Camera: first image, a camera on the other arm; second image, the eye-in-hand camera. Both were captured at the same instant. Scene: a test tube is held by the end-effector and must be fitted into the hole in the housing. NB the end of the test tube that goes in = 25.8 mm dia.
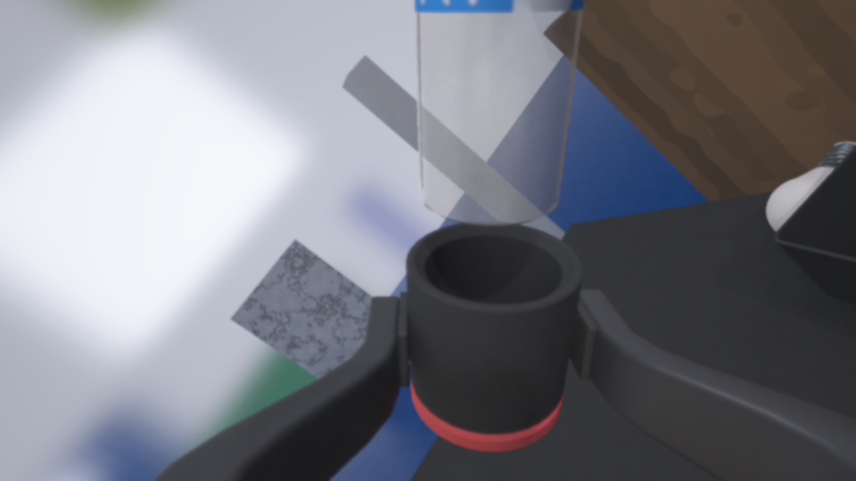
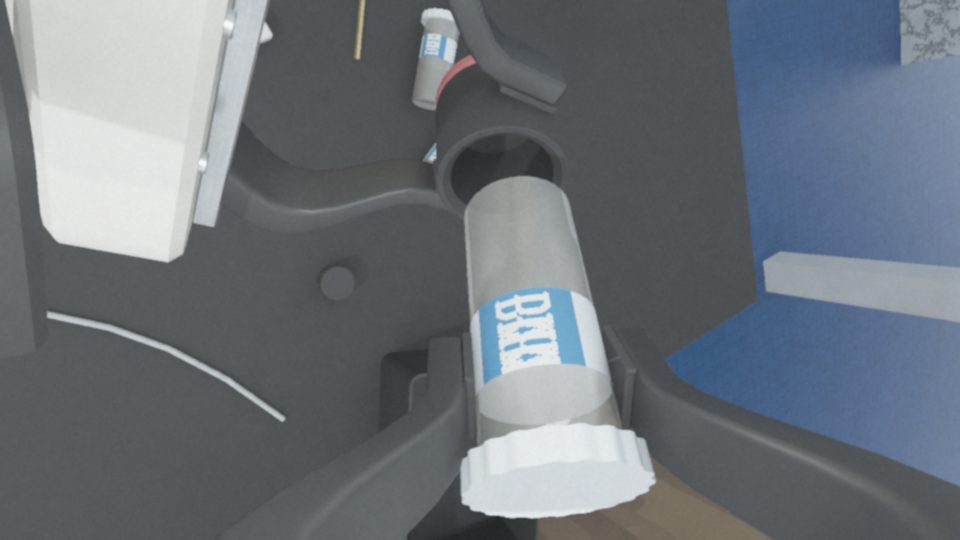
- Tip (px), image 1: [487, 199]
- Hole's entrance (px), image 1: [492, 257]
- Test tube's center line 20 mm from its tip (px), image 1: [493, 90]
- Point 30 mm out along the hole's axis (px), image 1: [501, 102]
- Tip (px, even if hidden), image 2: [516, 213]
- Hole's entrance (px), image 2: [502, 182]
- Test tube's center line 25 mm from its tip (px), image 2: [528, 296]
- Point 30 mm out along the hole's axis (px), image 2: [514, 272]
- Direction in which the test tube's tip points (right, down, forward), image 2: [-0.06, -0.78, 0.62]
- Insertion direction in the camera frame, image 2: [-0.06, -0.78, 0.62]
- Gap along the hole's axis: 1.16 cm
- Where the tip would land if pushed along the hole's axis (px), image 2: [512, 182]
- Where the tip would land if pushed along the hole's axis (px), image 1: [485, 252]
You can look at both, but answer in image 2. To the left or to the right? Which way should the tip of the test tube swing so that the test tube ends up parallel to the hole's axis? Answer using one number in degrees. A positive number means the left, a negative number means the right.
0
